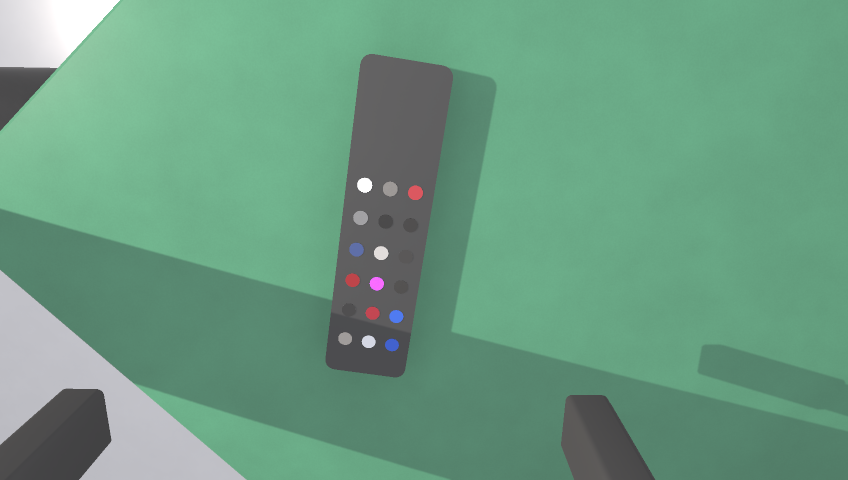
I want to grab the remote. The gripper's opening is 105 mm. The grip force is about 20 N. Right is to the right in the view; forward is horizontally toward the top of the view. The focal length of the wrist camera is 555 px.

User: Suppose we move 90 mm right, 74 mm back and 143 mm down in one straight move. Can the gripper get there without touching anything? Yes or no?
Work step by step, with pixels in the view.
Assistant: Path of the gripper's tip: (337, 418) to (555, 377)
Height above the table: 162 mm to 19 mm
Nothing is in the way.
Answer: Yes
